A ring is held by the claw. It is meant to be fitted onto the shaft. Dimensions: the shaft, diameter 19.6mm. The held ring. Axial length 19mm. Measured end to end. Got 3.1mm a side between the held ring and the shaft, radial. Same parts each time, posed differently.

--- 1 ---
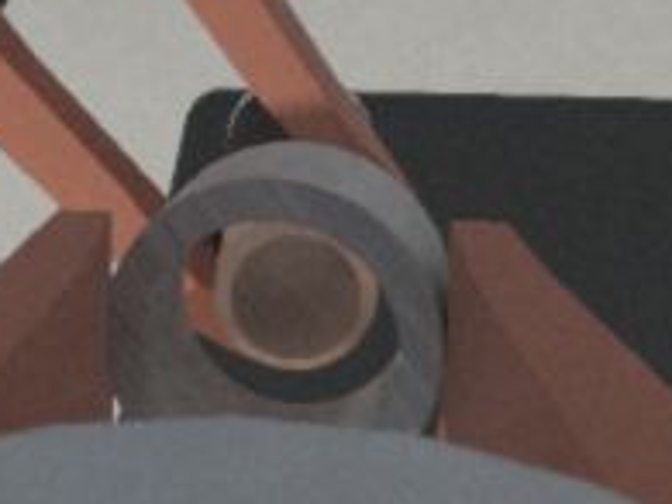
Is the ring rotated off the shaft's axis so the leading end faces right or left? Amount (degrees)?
Right, 7.9 degrees

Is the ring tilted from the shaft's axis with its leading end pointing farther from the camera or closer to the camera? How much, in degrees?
Farther, 1.3 degrees

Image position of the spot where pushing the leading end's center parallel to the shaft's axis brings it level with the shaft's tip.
(298, 265)

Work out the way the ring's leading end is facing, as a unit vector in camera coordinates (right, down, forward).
[0.15, -0.30, 0.94]

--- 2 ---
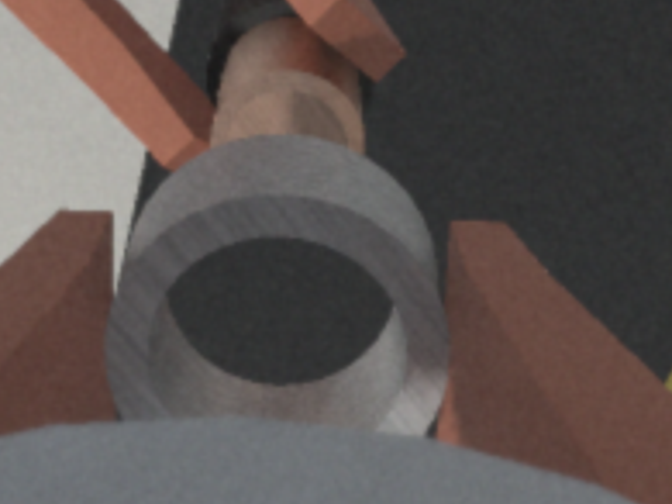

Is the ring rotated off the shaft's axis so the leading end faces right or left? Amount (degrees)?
0.0 degrees

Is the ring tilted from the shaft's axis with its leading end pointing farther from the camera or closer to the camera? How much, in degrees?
0.0 degrees

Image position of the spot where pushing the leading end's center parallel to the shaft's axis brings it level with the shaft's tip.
(285, 193)

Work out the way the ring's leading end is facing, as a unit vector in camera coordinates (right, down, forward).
[0.01, -0.42, 0.91]

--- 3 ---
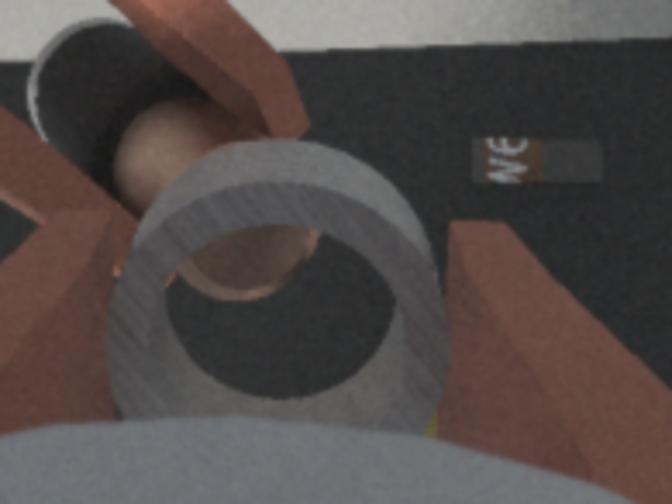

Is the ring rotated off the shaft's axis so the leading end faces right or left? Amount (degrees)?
Right, 19.0 degrees

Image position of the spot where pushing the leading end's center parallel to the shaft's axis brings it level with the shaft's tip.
(248, 259)

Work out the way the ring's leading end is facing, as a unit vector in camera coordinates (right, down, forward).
[0.01, -0.33, 0.94]

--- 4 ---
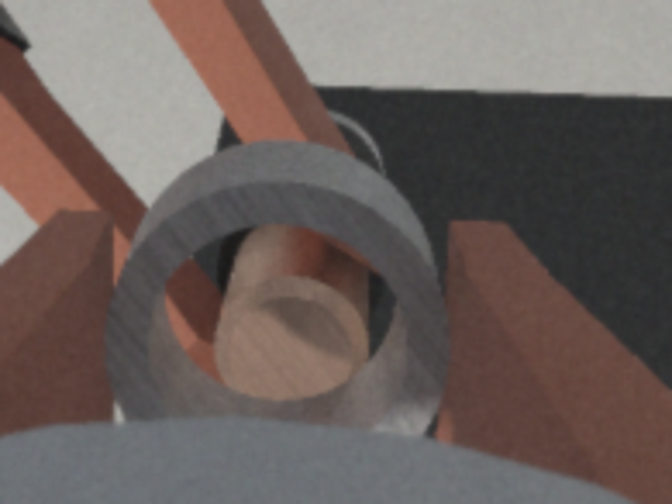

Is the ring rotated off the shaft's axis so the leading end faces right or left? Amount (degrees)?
Left, 1.8 degrees

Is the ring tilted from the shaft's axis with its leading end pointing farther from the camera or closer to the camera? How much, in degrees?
Farther, 1.7 degrees

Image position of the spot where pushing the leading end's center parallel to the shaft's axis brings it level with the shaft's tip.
(288, 243)

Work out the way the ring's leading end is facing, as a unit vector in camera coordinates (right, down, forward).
[0.01, -0.33, 0.94]

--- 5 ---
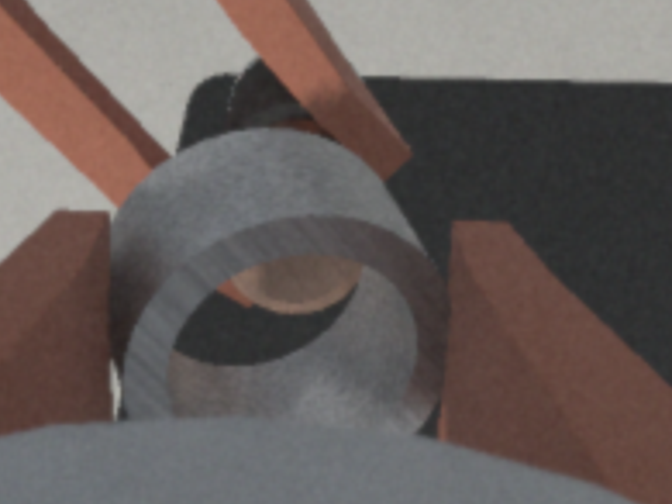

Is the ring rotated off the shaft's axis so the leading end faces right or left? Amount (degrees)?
Left, 16.0 degrees

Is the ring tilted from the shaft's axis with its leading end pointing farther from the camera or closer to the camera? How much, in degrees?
Closer, 13.5 degrees

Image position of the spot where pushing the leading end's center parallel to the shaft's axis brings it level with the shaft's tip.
(258, 215)

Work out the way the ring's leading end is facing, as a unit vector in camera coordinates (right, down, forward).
[-0.25, -0.54, 0.80]

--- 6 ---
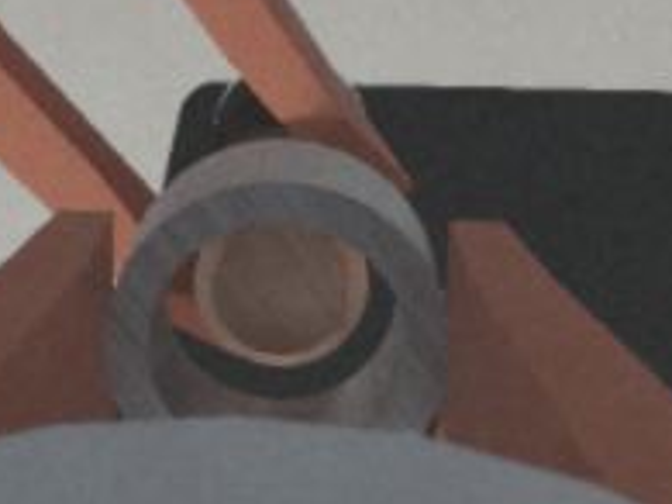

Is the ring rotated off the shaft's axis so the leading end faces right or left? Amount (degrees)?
0.0 degrees

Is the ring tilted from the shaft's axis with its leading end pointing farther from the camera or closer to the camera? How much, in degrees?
0.0 degrees

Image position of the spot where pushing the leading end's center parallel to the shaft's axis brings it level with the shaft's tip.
(280, 289)

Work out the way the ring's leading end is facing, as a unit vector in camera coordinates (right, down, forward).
[0.01, -0.33, 0.94]
